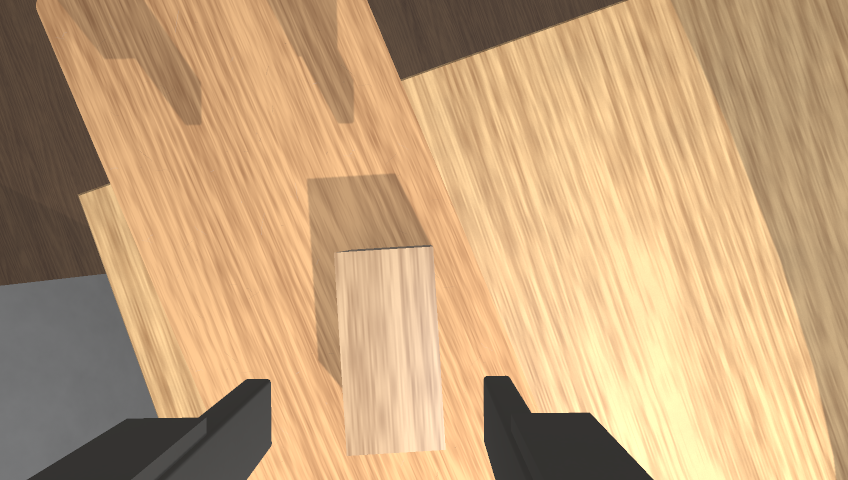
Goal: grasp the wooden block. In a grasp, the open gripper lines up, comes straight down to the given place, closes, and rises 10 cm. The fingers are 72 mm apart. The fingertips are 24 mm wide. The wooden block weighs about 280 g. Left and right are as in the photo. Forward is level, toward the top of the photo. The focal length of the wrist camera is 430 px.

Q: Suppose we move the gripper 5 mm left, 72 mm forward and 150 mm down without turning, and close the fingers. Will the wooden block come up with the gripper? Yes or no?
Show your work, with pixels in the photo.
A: Open fingertips: [341, 219] and [445, 218]
Their height above the table: 25 mm
Way in: clear.
Between the pads: nothing. They close 7 mm to the side of it.
Answer: No
